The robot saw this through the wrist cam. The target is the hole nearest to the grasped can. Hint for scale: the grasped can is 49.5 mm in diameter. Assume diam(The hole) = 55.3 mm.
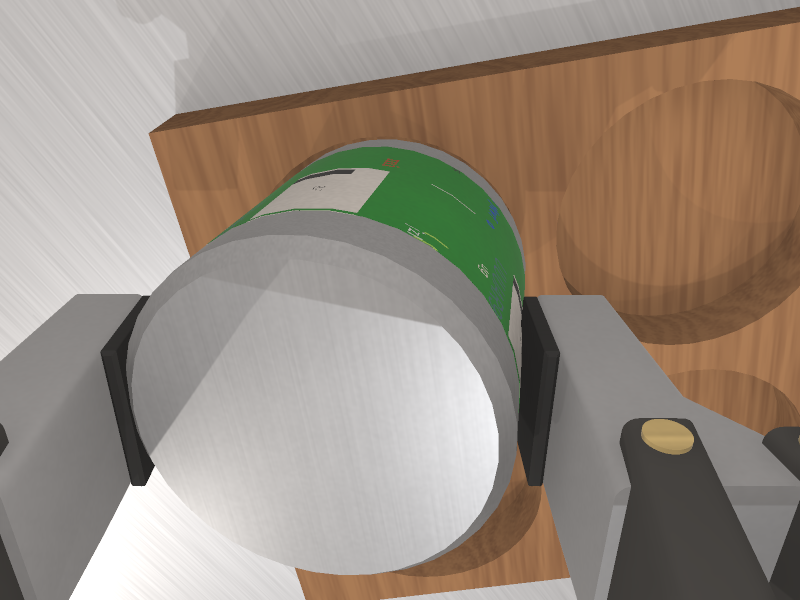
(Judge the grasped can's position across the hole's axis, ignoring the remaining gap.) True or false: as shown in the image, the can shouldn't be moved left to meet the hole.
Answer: False

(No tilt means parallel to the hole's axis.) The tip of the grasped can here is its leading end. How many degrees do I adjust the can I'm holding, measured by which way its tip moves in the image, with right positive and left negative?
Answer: -11.1°

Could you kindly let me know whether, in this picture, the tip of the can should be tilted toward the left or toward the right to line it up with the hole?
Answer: The tip should be tilted toward the left.

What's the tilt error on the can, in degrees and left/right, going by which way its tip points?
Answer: 11.1° right

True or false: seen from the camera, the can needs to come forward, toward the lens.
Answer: False

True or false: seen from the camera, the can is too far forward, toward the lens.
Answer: True

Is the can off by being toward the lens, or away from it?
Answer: Toward the lens, 4.4 mm.
